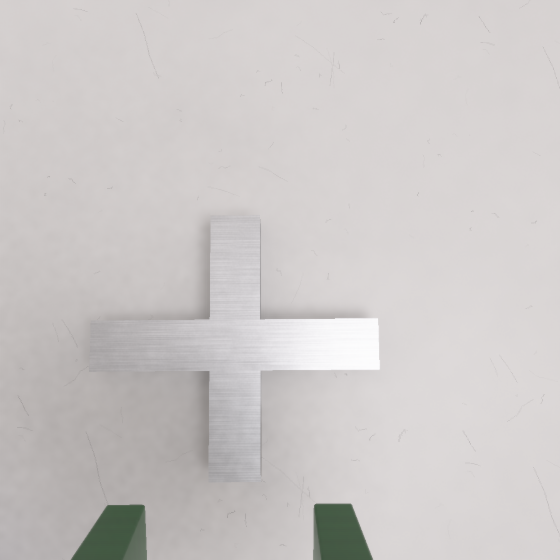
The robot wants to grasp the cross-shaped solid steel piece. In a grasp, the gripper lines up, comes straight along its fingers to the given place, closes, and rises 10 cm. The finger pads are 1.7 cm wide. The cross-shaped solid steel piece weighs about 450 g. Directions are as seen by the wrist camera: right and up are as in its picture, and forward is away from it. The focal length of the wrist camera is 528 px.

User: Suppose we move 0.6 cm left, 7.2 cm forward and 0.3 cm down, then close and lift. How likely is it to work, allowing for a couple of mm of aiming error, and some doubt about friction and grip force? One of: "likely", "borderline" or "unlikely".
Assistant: borderline
